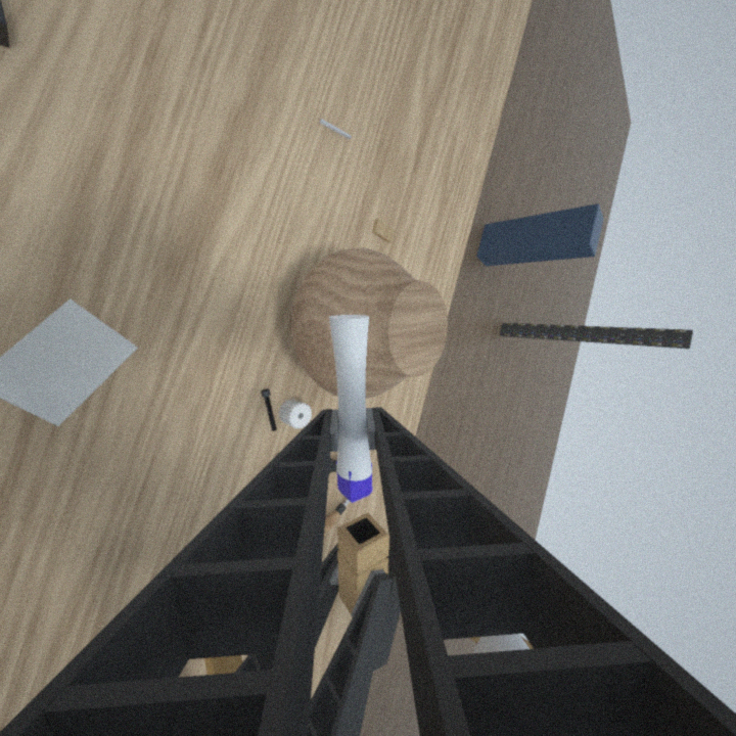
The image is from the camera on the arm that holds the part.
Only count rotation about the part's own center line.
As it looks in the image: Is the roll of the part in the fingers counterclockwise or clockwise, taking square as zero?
Counterclockwise
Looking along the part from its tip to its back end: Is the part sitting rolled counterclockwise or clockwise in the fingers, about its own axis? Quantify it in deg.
Clockwise, 32 deg
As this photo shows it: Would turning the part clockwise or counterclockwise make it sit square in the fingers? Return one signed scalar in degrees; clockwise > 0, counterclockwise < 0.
32
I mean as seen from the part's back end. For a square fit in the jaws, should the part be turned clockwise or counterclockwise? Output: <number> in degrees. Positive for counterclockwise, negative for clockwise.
-32
